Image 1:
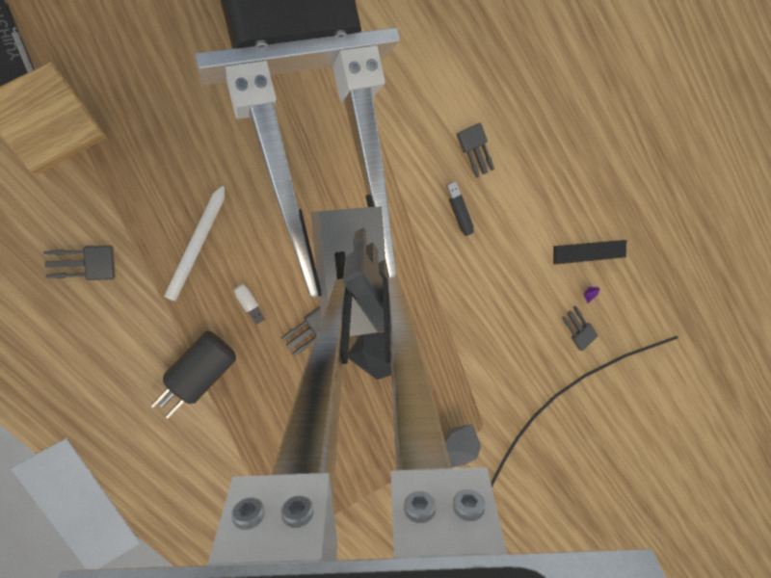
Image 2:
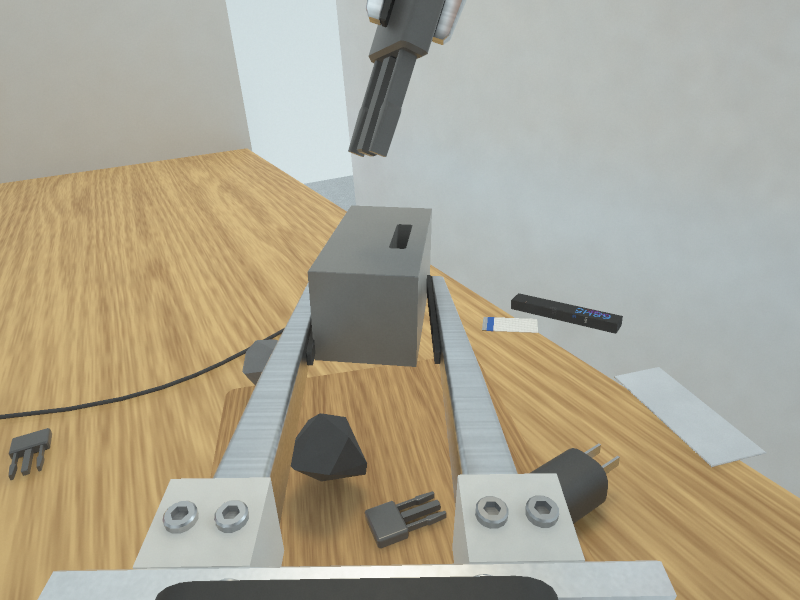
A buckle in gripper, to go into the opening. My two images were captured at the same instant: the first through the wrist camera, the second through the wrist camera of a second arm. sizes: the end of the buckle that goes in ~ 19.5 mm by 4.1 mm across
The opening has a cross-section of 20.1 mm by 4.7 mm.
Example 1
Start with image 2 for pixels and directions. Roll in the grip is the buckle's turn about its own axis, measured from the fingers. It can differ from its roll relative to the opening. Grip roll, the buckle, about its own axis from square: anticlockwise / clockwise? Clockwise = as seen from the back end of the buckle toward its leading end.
Anticlockwise
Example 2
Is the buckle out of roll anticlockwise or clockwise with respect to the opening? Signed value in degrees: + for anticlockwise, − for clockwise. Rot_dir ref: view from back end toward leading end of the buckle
28
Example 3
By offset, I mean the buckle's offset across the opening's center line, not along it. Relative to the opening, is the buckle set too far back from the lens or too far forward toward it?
Too far forward toward the lens, 11.2 mm.
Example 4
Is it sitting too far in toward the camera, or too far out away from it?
Too far in toward the camera
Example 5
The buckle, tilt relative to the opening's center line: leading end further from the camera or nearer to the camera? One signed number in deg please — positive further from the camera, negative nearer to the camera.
-19
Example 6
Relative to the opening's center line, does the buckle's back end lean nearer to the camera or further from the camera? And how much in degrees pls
Further, 19 degrees
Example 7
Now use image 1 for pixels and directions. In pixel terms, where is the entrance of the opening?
[341, 275]
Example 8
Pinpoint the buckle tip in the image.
[370, 248]
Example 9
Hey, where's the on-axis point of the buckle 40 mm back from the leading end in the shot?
[370, 303]
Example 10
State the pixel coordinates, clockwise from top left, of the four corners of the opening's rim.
[334, 252], [345, 251], [349, 297], [338, 298]
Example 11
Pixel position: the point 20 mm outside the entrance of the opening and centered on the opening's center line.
[351, 280]
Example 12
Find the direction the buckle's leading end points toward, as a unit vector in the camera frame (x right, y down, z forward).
[-0.02, -0.50, 0.86]
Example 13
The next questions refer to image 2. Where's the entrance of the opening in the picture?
[401, 235]
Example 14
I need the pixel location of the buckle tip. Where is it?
[366, 154]
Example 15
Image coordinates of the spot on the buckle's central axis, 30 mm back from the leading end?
[403, 31]
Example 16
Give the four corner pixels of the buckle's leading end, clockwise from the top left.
[347, 151], [371, 150], [386, 157], [361, 156]
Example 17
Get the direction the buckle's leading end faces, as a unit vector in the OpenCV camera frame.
[-0.30, 0.95, 0.12]
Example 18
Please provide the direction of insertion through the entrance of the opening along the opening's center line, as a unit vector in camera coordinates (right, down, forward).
[-0.01, 0.89, 0.45]
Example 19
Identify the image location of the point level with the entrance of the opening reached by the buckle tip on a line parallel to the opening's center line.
[368, 250]
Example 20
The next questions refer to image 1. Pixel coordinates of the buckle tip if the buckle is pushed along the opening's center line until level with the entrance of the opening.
[356, 244]
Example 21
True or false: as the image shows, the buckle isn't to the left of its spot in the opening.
True
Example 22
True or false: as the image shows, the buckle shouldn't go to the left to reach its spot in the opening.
False
